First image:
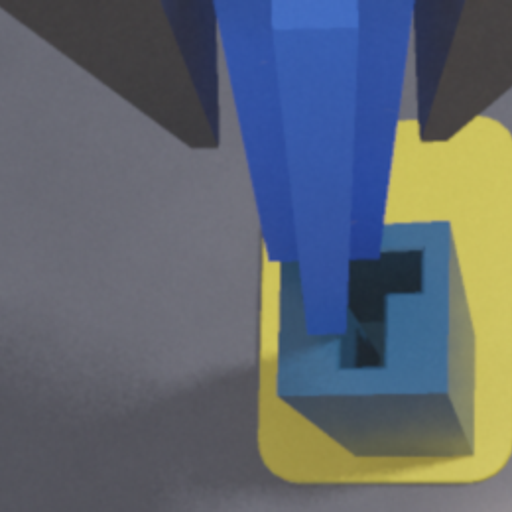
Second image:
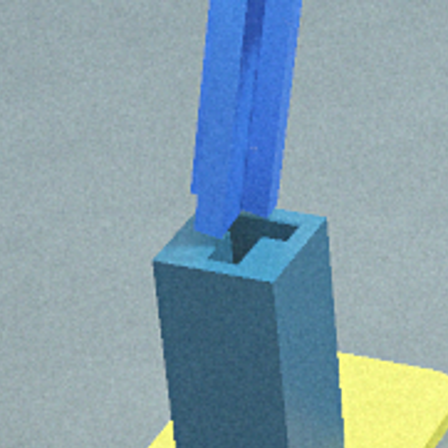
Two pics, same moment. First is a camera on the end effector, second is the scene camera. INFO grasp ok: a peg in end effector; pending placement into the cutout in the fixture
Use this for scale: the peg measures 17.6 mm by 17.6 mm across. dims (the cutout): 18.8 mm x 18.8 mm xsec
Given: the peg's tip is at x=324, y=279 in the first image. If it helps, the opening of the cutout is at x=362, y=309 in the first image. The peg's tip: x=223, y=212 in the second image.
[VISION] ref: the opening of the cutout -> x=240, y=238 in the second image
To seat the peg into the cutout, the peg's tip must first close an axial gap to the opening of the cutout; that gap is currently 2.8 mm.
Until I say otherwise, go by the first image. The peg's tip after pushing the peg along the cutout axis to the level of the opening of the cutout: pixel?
x=328, y=284
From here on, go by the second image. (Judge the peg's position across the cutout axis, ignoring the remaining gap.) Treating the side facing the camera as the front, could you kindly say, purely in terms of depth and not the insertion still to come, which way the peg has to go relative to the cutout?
Toward the front
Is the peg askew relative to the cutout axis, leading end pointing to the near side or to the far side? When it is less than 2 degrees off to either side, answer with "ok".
Far side
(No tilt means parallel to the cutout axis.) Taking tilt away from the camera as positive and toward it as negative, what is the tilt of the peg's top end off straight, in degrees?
-6°
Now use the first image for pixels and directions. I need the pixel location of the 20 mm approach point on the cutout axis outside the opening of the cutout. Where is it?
x=337, y=267
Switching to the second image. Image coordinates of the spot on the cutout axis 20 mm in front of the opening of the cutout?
x=231, y=154
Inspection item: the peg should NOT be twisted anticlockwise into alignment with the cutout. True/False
True
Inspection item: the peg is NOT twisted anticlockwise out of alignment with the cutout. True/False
False
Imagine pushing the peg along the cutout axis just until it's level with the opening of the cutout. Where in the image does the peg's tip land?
x=224, y=224
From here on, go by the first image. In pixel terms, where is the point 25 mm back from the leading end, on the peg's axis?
x=322, y=220
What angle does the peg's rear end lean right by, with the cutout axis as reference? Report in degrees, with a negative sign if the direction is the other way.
+11
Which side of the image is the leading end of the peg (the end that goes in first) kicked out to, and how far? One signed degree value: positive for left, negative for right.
11°
